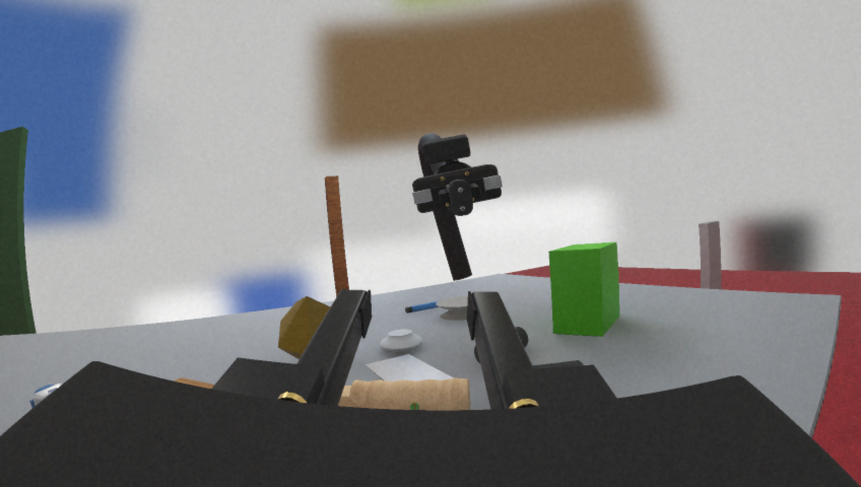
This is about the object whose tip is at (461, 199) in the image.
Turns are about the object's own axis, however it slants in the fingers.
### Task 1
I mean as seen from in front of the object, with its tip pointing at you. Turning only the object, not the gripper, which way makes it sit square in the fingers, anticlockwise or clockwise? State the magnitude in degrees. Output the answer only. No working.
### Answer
anticlockwise, 5°
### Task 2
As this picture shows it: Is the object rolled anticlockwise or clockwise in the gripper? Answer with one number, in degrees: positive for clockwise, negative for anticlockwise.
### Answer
5
